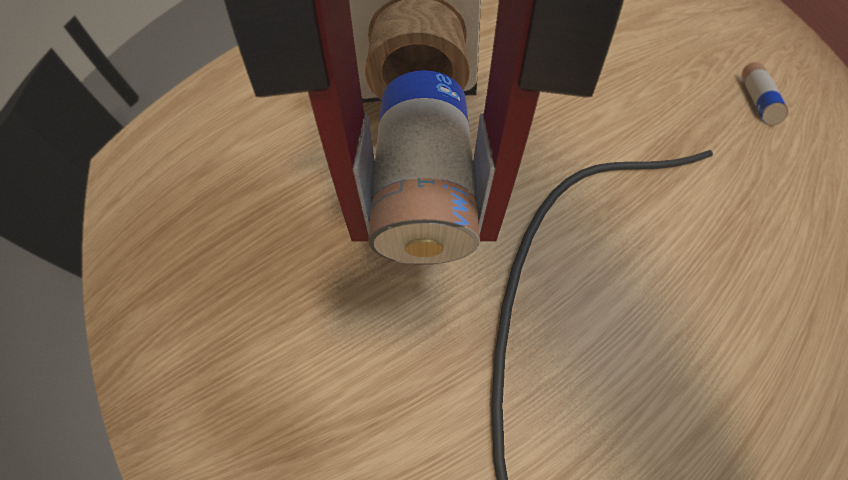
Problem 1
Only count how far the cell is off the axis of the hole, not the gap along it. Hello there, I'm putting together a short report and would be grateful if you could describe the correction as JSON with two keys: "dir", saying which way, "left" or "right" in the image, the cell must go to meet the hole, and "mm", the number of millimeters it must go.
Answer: {"dir": "left", "mm": 2.6}

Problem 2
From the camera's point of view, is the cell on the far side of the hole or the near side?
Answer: The near side

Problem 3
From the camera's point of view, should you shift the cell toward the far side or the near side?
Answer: The far side

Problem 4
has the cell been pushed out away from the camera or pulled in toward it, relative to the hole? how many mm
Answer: pulled in toward the camera, 10.1 mm
